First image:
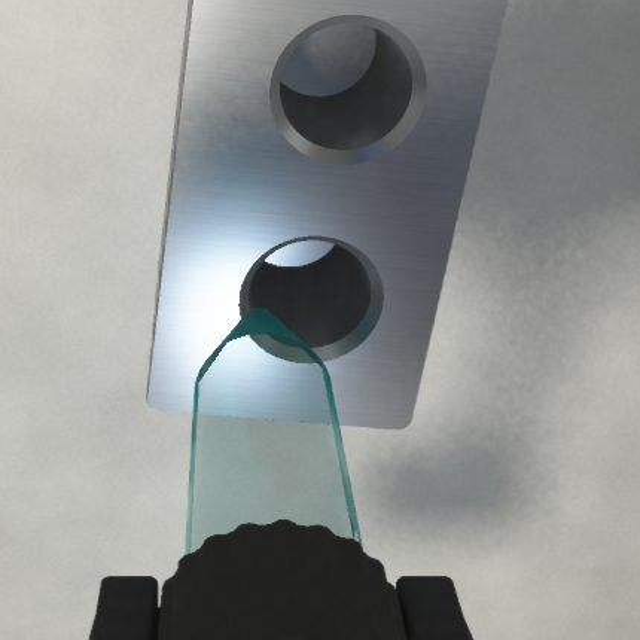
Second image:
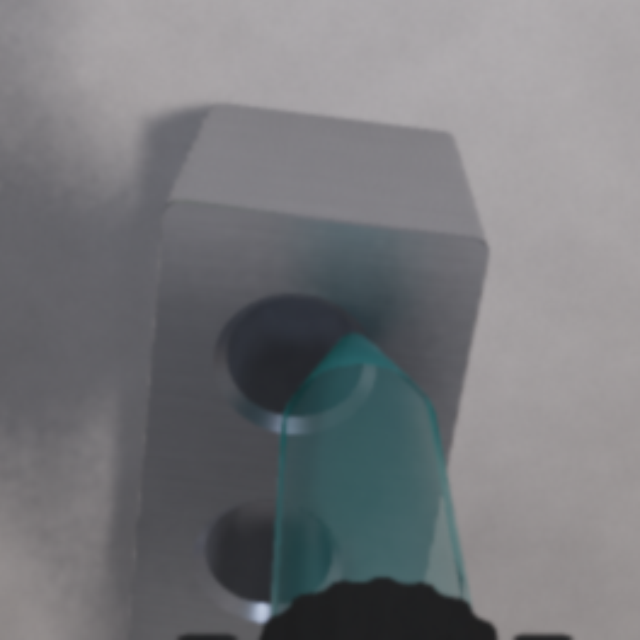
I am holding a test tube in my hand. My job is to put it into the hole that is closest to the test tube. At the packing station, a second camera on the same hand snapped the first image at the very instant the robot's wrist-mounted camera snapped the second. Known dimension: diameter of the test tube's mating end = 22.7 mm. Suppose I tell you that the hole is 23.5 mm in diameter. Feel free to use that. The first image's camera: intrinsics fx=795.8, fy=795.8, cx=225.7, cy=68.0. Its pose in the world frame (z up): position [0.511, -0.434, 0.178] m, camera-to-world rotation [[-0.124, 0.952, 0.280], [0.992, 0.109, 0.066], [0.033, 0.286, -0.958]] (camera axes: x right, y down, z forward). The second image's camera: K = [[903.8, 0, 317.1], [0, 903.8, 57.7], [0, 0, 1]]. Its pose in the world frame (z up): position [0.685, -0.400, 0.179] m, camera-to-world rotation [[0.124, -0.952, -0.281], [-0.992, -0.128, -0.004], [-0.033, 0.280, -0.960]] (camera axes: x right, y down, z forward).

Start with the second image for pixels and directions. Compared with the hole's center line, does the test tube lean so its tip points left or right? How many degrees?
left, 1.9°
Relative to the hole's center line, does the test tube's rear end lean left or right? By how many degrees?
right, 1.9°
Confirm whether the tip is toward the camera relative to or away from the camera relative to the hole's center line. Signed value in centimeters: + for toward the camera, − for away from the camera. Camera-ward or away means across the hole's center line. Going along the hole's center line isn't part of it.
0.41
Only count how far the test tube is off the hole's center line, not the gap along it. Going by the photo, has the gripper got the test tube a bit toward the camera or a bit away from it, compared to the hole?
A bit toward the camera, 4.1 mm.
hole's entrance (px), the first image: x=311, y=301
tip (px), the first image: x=258, y=320
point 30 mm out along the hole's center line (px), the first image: x=337, y=413
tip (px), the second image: x=353, y=348
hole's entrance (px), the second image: x=294, y=365
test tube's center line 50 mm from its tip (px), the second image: x=370, y=608
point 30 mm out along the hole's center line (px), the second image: x=281, y=498
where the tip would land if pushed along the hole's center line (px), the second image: x=353, y=347
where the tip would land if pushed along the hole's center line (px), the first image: x=258, y=319
